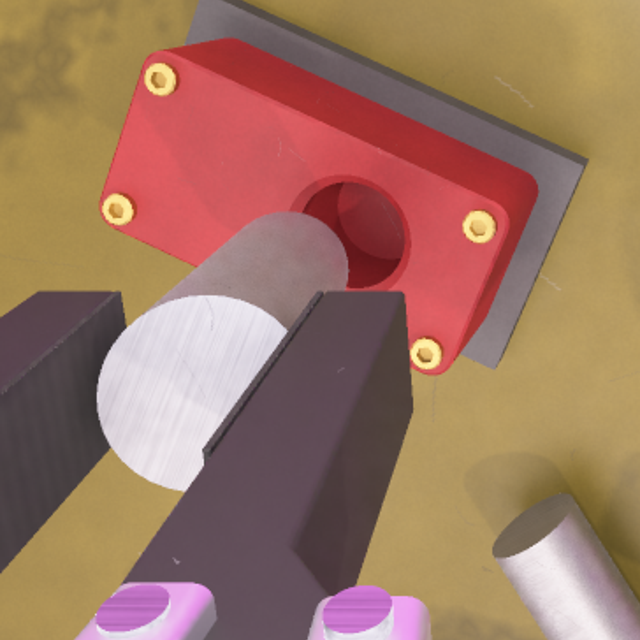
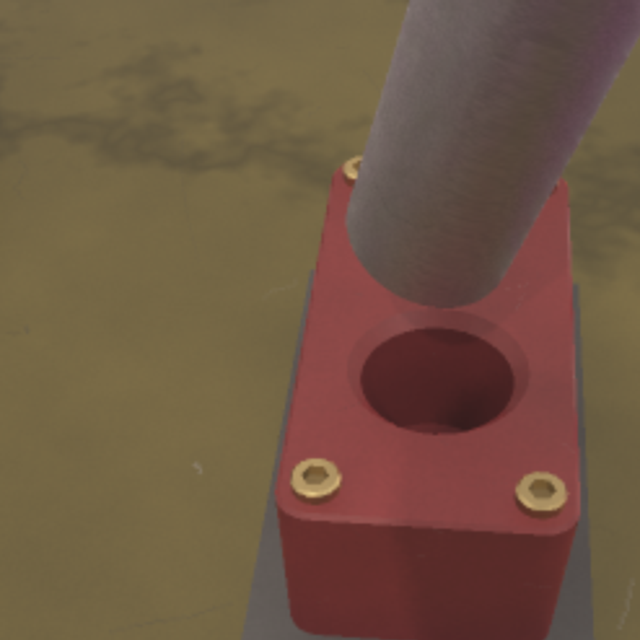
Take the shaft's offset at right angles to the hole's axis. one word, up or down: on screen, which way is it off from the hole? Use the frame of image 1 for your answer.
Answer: down
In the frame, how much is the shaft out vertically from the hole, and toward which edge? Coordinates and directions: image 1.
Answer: 1 mm, toward the bottom edge
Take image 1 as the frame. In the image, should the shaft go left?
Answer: No
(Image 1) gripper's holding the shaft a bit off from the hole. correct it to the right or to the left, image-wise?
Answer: to the right
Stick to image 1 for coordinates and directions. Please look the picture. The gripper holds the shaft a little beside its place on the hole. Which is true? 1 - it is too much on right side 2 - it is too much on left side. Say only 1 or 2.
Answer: 2
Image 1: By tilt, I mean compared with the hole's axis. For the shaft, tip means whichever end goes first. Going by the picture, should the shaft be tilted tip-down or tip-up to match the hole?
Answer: tip-up
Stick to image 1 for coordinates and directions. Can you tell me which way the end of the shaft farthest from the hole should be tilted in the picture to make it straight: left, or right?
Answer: Left
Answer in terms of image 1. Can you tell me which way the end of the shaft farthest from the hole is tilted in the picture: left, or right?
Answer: Right
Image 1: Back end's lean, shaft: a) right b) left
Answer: a
